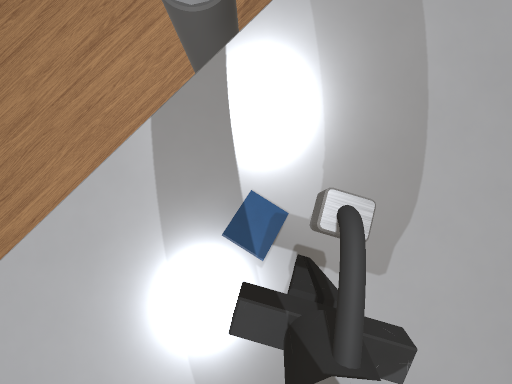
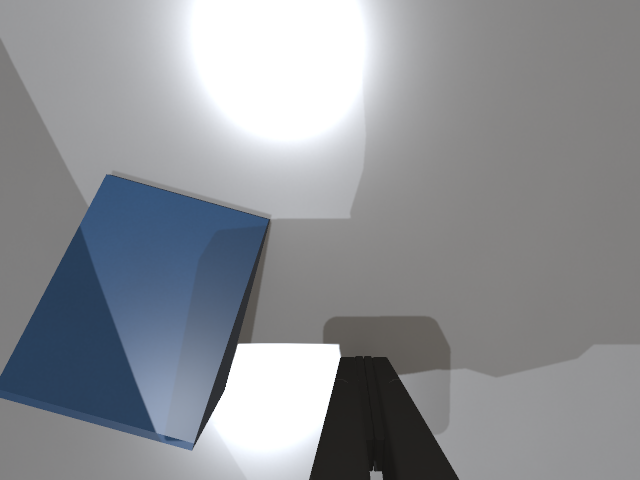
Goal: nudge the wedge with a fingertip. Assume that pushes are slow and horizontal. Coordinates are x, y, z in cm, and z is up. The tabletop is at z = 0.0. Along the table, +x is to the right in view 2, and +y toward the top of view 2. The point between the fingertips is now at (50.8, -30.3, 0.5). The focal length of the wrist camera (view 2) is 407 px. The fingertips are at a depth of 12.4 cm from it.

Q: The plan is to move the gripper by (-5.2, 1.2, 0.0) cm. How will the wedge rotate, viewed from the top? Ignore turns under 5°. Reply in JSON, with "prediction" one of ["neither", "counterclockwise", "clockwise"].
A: {"prediction": "neither"}

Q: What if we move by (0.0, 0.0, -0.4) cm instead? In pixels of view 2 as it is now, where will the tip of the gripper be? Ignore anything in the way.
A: (361, 364)

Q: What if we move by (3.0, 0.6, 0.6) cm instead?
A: (469, 358)
